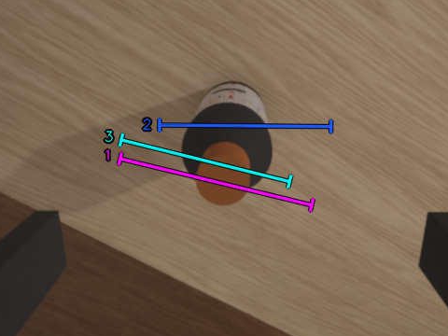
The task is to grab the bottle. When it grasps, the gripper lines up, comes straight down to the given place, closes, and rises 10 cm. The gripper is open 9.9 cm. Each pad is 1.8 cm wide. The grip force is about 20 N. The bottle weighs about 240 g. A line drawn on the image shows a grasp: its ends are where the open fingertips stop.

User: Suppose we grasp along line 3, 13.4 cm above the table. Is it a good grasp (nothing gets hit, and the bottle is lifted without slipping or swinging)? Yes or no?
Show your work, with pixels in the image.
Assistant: Open fingertips: [121, 139] and [289, 181]
Way in: clear.
The fingers overlap it by 2.5 cm from their tips.
Width at the pads: 3.1 cm
Once gripped, the pads press on it head-on.
Weight: about 240 g
Center of mass: [229, 133], 0.1 cm horizontally from the middle of where it's gripped
The pads can hold that.
Answer: Yes
